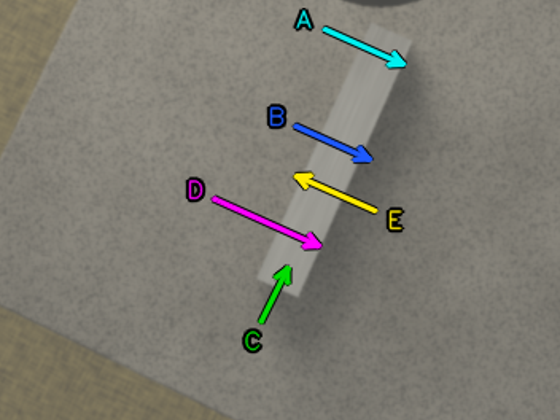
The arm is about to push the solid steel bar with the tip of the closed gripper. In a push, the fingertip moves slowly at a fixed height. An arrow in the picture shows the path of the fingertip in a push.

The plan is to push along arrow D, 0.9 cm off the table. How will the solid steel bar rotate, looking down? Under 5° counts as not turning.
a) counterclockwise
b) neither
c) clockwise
a
